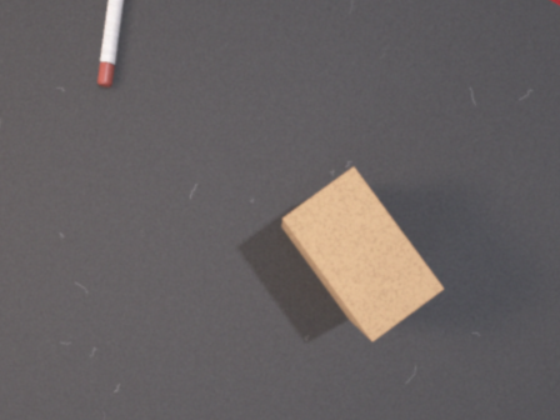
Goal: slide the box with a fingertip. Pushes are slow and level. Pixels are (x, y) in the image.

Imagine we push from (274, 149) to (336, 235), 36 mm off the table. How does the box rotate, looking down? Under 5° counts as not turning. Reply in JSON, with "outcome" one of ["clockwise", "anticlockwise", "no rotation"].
{"outcome": "no rotation"}

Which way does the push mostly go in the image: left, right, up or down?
down
